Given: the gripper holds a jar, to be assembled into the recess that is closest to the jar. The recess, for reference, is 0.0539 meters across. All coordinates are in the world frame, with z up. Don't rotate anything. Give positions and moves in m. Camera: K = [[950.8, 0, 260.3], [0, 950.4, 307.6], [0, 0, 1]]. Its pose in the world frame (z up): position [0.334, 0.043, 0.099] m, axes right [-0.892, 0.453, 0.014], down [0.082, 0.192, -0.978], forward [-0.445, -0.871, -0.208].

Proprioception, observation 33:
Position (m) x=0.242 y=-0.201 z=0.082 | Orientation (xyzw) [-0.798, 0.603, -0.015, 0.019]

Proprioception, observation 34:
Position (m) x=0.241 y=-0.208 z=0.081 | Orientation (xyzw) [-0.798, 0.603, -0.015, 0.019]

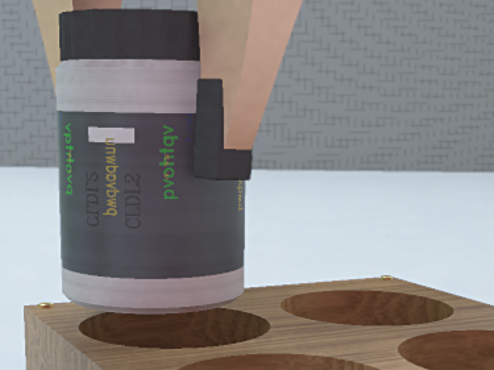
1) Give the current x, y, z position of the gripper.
x=0.241 y=-0.208 z=0.081

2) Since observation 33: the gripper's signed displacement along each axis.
x=-0.001 y=-0.007 z=-0.001

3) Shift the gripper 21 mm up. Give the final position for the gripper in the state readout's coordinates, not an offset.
x=0.241 y=-0.208 z=0.102
